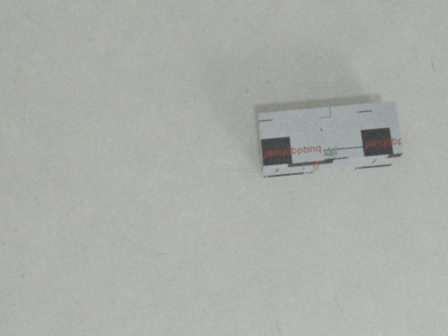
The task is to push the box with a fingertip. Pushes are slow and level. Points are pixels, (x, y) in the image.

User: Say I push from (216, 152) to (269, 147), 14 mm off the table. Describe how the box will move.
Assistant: It slides along with almost no turn.
